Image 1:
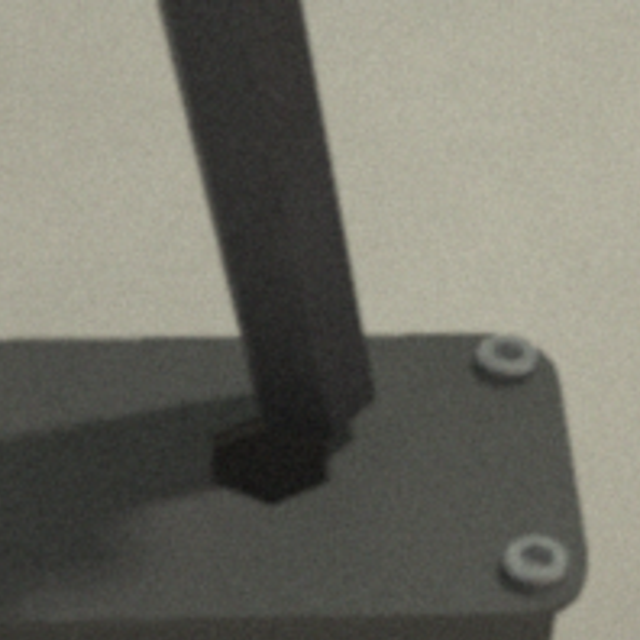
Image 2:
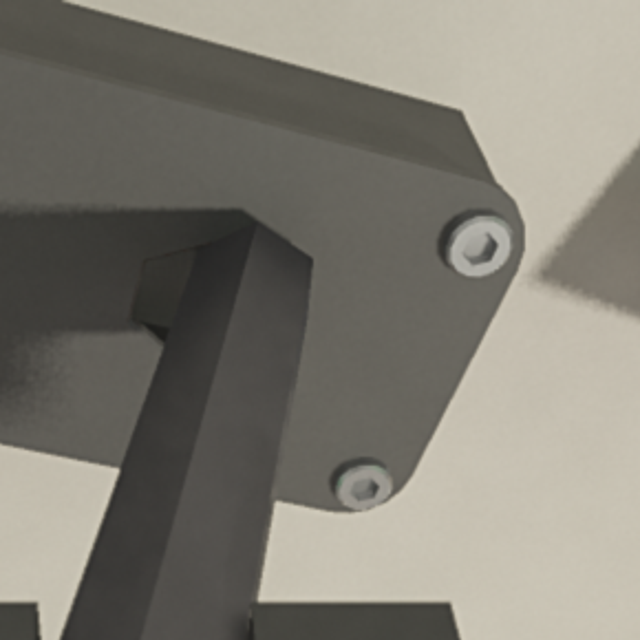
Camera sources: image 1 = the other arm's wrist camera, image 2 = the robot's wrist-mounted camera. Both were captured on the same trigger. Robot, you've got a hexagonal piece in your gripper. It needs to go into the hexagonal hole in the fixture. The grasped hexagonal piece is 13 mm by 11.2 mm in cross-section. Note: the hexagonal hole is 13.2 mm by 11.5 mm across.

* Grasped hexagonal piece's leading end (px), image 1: (315, 397)
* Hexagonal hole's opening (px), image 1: (269, 458)
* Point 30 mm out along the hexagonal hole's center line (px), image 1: (270, 201)
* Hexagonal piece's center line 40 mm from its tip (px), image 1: (236, 35)
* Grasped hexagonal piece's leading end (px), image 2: (253, 285)
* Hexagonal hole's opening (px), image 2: (191, 305)
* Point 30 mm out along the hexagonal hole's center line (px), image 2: (201, 483)
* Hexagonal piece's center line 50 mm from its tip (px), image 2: (169, 606)
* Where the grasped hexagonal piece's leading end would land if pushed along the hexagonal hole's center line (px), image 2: (251, 269)
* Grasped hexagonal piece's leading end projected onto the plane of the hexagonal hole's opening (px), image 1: (314, 422)

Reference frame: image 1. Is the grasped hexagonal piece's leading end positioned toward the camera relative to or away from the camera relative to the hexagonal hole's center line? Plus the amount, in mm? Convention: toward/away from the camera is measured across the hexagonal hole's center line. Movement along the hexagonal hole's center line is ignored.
Away, 5.4 mm

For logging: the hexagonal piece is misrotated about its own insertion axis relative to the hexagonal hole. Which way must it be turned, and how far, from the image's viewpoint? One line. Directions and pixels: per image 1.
clockwise 14.1 degrees

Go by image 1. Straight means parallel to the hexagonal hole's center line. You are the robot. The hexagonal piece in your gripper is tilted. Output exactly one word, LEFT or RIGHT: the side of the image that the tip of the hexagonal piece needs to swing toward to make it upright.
LEFT

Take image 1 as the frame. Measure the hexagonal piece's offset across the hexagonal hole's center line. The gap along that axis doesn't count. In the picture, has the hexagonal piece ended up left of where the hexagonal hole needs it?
No

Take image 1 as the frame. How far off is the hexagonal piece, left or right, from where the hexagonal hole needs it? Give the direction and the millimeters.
4.5 mm right

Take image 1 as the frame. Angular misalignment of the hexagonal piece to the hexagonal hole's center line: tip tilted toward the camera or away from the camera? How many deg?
0.0 degrees

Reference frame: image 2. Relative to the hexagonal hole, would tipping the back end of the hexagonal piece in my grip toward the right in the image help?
Yes
